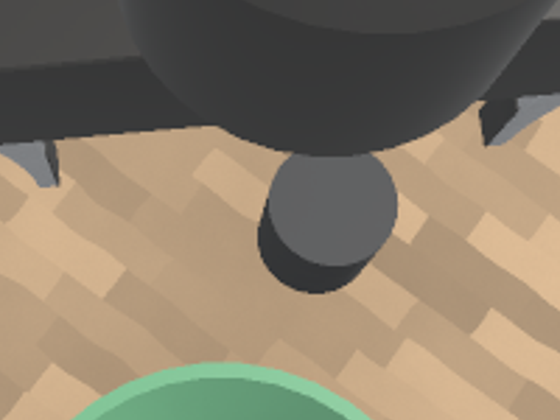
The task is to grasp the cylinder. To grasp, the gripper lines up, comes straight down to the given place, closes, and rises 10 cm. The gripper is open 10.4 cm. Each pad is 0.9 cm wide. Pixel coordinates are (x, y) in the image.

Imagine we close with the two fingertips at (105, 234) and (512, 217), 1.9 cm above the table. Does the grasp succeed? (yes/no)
yes
